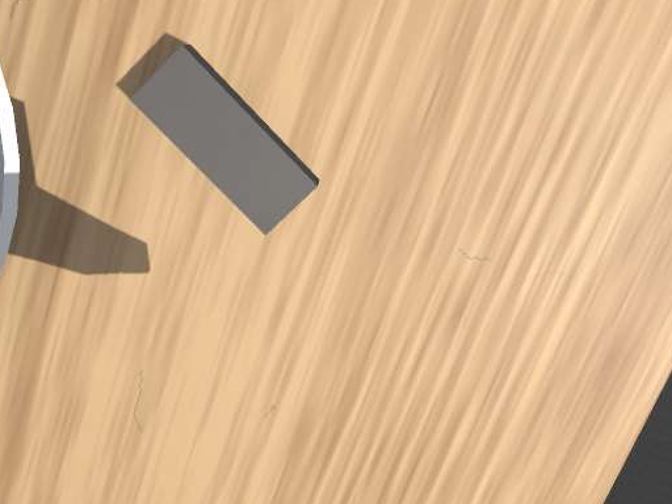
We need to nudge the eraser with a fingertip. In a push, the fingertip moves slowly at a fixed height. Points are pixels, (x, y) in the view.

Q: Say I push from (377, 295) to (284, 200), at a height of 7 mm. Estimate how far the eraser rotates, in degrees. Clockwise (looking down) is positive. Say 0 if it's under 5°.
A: 0
